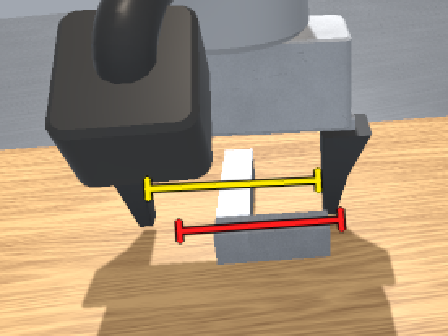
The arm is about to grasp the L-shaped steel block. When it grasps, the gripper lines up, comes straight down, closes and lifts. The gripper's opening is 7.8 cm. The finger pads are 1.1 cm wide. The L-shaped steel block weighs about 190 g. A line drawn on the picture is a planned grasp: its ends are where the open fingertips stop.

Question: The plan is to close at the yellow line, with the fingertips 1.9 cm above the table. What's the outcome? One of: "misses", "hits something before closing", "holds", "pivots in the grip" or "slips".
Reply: misses
